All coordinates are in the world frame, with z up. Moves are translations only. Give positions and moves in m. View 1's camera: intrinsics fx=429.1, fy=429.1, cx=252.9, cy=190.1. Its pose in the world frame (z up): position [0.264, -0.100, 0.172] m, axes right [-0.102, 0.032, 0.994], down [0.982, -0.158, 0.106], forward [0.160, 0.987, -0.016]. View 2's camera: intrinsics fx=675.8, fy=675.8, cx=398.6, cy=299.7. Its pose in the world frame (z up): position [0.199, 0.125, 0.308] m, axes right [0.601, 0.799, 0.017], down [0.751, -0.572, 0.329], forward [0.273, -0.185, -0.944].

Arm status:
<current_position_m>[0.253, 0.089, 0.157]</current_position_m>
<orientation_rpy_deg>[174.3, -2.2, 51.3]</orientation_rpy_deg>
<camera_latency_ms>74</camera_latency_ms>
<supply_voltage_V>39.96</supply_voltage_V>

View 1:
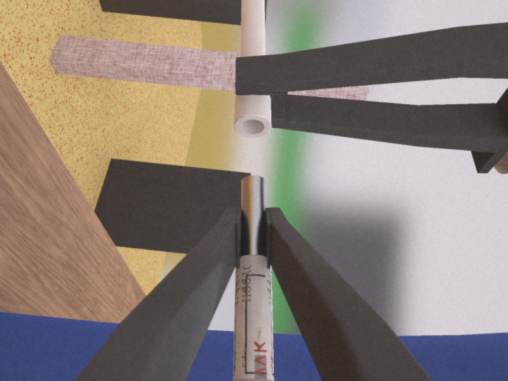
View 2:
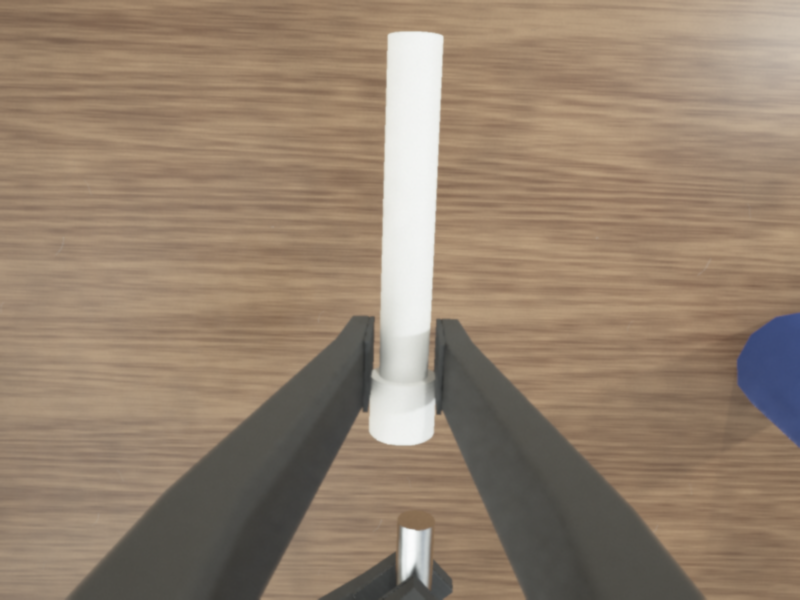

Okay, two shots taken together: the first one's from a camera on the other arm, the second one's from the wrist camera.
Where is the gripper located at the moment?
[0.253, 0.089, 0.157]
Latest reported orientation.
[174.3, -2.2, 51.3]
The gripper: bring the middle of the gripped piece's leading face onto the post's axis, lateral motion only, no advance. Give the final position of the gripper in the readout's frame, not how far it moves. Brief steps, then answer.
Now at [0.253, 0.089, 0.157]
Move by [0.003, 0.003, 0.000]
x: 0.253 + 0.003 = 0.256
y: 0.089 + 0.003 = 0.092
z: 0.157 + 0.000 = 0.157
Final answer: [0.256, 0.092, 0.157]
